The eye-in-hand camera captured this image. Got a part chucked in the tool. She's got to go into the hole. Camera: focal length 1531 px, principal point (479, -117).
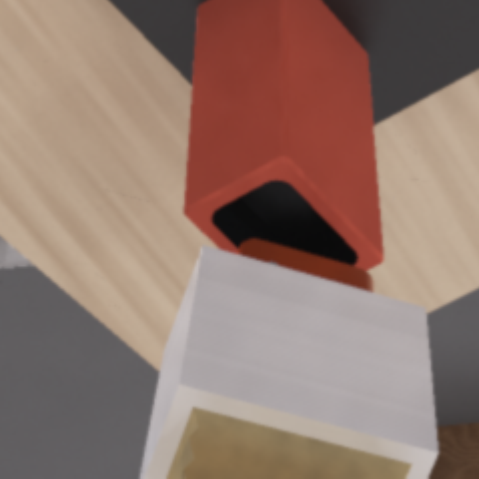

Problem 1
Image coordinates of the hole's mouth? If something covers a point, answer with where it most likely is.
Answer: (286, 238)

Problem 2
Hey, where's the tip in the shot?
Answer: (297, 286)

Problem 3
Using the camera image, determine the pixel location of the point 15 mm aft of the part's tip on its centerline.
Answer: (293, 370)

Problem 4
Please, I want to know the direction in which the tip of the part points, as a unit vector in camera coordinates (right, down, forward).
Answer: [-0.08, -0.30, 0.95]

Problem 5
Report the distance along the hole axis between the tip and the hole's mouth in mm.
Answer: 5.1 mm

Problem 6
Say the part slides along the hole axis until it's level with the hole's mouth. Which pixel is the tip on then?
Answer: (297, 250)

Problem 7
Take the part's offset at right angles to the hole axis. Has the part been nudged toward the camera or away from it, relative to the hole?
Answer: Away from it

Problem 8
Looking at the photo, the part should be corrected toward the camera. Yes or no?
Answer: Yes

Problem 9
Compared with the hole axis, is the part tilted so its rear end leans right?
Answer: No

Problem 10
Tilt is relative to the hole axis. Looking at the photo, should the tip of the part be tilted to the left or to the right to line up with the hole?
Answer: To the left.

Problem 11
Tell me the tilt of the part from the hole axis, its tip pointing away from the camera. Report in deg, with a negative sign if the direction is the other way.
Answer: 15.1

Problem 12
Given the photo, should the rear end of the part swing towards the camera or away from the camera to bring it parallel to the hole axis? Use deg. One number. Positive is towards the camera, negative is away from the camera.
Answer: -15.1

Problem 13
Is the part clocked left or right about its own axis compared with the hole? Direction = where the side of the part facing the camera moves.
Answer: Left

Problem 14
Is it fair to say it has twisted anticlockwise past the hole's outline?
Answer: Yes

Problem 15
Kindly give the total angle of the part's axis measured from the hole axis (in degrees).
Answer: 15.2
